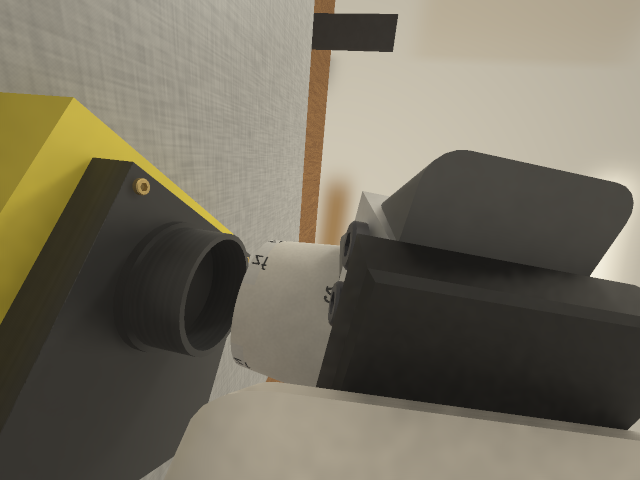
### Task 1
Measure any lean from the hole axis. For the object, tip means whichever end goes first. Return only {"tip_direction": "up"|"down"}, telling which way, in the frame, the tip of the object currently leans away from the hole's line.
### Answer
{"tip_direction": "up"}

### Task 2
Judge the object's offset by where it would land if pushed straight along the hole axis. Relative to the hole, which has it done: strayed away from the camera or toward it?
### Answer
toward

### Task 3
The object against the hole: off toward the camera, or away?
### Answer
toward the camera
